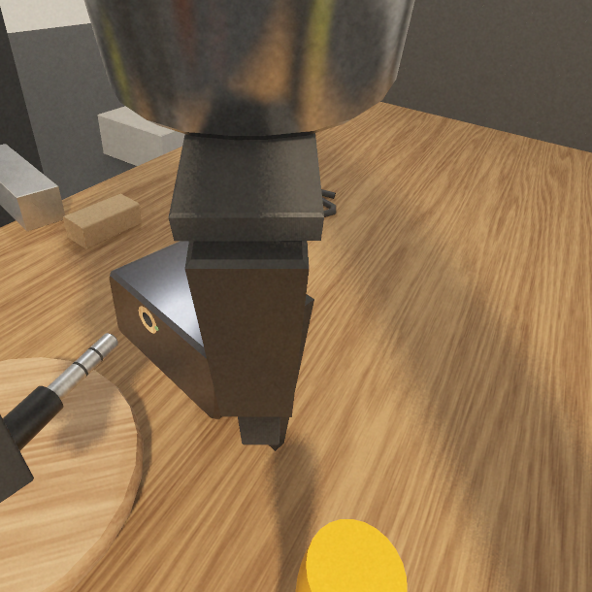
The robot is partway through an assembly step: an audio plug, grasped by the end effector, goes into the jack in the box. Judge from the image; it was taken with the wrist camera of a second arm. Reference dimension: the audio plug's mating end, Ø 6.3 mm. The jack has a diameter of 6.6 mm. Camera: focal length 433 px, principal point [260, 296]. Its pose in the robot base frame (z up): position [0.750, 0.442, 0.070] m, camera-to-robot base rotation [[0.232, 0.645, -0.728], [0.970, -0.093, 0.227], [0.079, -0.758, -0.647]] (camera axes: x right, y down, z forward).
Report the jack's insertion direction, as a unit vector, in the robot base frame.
[-0.54, 0.84, 0.00]
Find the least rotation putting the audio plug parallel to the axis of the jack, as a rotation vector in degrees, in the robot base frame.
[1, 0, -20]
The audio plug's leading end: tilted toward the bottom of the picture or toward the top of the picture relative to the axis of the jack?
up
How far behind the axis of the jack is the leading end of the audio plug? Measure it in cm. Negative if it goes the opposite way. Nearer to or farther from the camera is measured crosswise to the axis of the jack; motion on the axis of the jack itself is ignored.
0.00
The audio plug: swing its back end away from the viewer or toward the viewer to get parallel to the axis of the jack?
away
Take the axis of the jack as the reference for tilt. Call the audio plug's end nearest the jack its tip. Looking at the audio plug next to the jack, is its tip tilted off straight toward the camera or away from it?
Its tip is tilted off away from the camera.
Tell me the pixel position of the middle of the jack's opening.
[147, 319]
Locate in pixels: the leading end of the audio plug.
[112, 338]
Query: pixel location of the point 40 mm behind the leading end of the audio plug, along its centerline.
[24, 421]
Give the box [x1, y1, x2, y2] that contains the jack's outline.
[142, 312, 152, 327]
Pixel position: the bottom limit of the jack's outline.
[151, 327]
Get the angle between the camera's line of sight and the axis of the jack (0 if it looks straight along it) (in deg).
68°
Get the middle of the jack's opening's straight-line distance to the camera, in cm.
17.3 cm
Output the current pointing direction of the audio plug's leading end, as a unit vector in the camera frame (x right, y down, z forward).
[0.41, -0.56, 0.72]
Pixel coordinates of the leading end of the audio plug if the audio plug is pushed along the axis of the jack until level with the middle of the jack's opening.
[147, 319]
